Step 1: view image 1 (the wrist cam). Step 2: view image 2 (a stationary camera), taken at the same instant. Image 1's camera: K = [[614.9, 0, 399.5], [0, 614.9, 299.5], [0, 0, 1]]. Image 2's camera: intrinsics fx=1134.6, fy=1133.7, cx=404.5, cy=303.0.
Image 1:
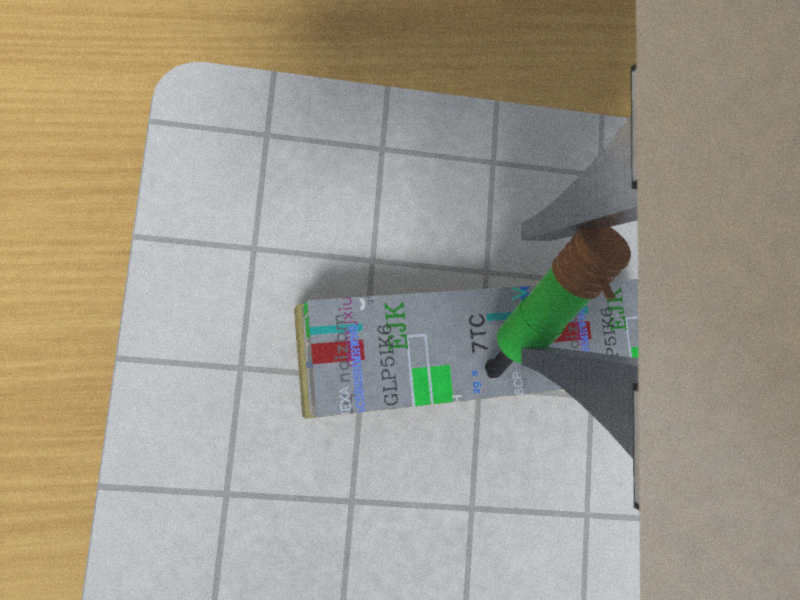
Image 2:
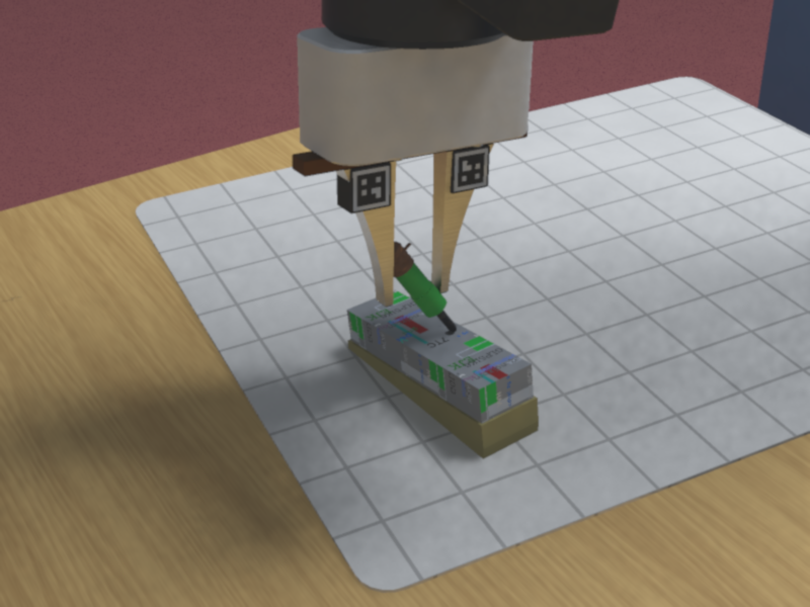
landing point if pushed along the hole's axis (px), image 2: (455, 332)
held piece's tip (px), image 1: (490, 374)
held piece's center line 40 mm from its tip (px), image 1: (583, 268)
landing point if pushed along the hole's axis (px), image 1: (489, 375)
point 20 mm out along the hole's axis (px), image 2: (445, 289)
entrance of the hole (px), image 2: (449, 332)
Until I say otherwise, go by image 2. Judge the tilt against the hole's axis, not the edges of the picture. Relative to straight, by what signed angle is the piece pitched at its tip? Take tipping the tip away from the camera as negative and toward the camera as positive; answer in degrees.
-8°
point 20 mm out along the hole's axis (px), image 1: (530, 364)
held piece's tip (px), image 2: (454, 330)
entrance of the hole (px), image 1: (492, 367)
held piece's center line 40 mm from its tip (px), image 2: (399, 263)
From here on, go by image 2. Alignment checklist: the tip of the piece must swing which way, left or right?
left
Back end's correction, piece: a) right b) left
a
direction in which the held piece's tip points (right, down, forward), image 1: [-0.33, 0.58, 0.74]
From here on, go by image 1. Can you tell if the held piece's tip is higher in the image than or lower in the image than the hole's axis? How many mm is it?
lower, 2 mm
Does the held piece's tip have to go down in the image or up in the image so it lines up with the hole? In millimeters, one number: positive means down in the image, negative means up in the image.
-2
